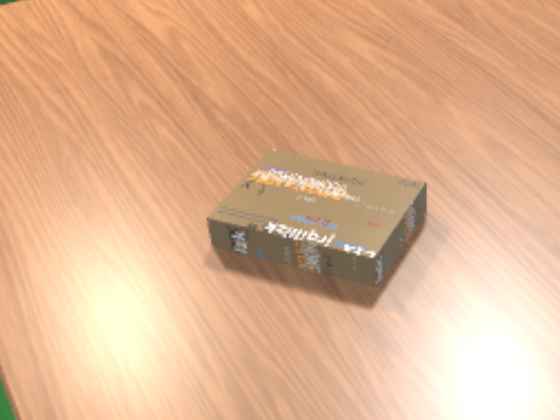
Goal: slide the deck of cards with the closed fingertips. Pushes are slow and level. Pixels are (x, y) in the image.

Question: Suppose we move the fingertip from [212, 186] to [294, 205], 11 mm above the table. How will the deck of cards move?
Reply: It slides along with almost no turn.
